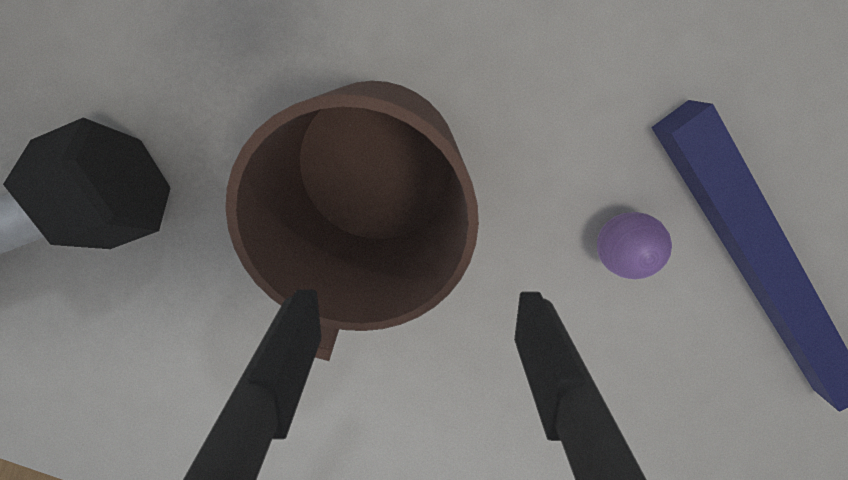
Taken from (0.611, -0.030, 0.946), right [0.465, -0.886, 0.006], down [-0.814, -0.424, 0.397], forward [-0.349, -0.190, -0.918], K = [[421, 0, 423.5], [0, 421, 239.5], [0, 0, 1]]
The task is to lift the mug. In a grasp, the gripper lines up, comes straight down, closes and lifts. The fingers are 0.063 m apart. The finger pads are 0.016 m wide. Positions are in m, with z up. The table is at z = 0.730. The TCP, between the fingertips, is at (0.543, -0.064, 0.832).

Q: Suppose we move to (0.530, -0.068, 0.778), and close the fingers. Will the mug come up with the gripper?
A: No

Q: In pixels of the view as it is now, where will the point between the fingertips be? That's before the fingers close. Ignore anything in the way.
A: (412, 274)

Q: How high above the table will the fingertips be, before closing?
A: 0.048 m

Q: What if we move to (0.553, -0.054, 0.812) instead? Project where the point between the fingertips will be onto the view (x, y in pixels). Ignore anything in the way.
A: (406, 249)

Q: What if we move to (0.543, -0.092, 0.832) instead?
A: (491, 348)
